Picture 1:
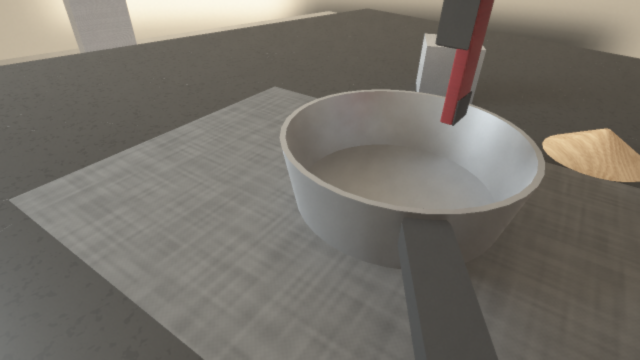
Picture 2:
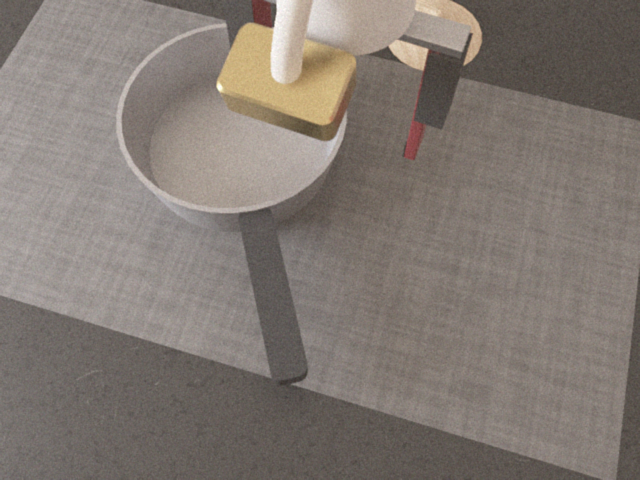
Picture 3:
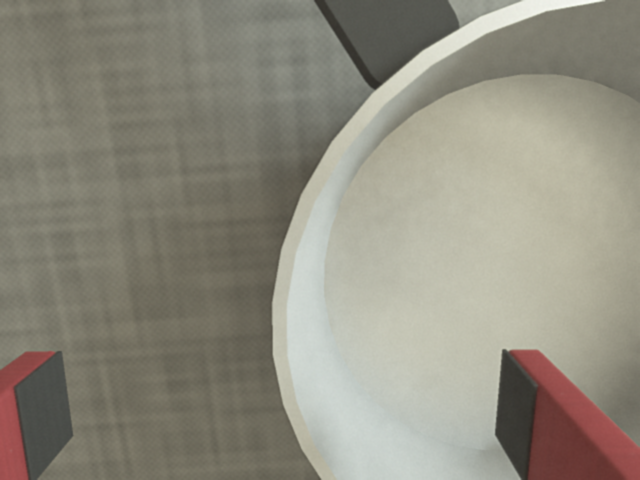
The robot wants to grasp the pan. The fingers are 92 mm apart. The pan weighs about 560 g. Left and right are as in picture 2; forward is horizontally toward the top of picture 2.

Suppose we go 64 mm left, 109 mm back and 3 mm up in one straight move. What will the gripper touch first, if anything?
Nothing
